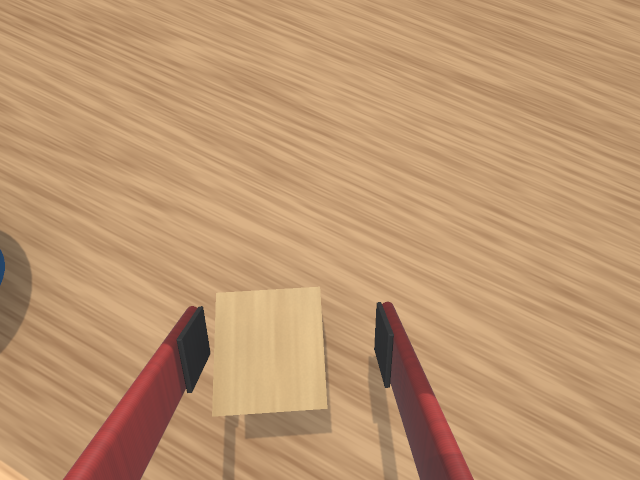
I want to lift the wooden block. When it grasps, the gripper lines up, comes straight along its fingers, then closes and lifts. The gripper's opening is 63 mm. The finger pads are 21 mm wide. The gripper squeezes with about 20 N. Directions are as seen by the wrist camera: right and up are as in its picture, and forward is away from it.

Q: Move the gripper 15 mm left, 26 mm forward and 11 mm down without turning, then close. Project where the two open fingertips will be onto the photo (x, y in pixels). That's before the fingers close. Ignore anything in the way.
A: (195, 337) and (333, 334)

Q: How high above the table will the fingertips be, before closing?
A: 21 mm

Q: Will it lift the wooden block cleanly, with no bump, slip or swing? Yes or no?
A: Yes

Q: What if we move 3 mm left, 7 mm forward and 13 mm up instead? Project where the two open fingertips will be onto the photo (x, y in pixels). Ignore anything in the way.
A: (206, 292) and (364, 289)

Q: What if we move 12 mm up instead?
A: (207, 297) and (375, 294)

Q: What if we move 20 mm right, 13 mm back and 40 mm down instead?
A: (252, 460) and (441, 455)

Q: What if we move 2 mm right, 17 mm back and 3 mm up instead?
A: (195, 335) and (392, 331)

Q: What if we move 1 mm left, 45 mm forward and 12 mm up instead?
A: (237, 281) and (358, 278)

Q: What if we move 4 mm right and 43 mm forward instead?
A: (245, 305) and (367, 302)

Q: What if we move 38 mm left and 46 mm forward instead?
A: (166, 304) and (287, 301)

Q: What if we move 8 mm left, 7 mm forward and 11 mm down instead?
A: (193, 351) and (351, 347)
